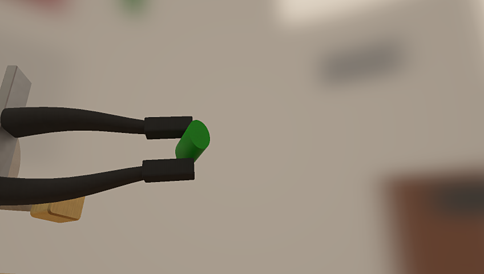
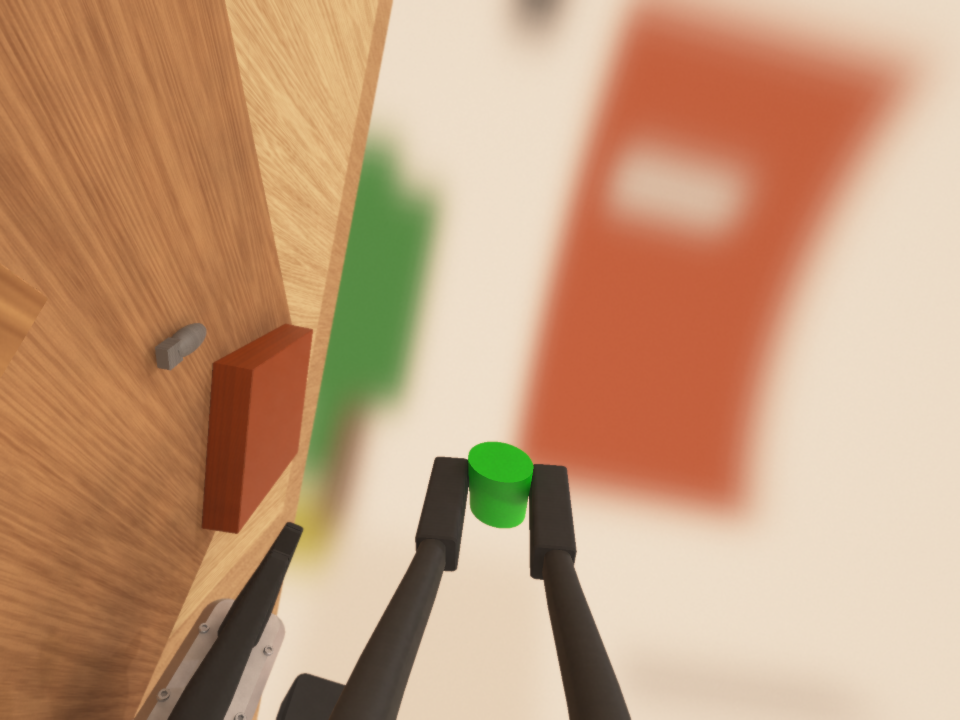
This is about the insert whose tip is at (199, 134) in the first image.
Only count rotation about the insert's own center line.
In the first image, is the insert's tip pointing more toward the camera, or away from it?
Toward
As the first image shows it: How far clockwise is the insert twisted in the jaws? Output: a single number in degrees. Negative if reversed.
-12
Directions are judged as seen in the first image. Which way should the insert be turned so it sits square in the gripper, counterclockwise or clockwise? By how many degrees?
Clockwise, 12 degrees
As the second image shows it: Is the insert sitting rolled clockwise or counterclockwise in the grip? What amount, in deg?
Clockwise, 12 degrees
